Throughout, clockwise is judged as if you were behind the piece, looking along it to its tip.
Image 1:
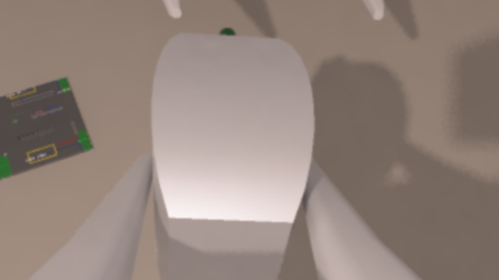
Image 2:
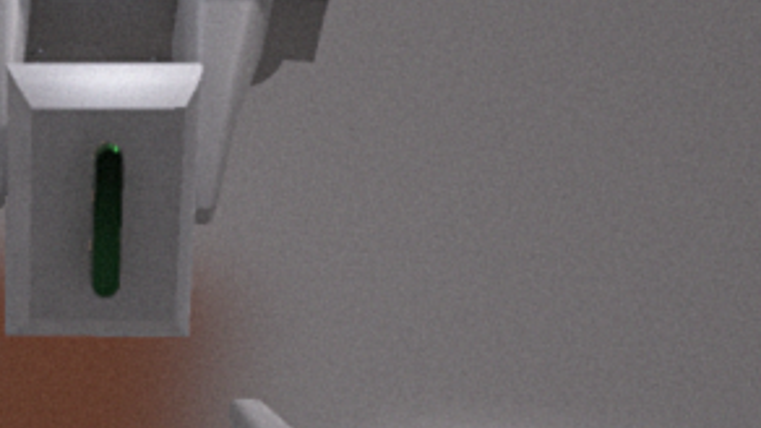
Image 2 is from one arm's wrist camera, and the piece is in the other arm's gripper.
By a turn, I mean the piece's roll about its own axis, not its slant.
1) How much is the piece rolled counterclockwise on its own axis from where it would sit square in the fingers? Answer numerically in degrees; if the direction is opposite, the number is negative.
-4

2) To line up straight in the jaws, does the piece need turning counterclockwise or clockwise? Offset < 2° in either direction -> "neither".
Counterclockwise
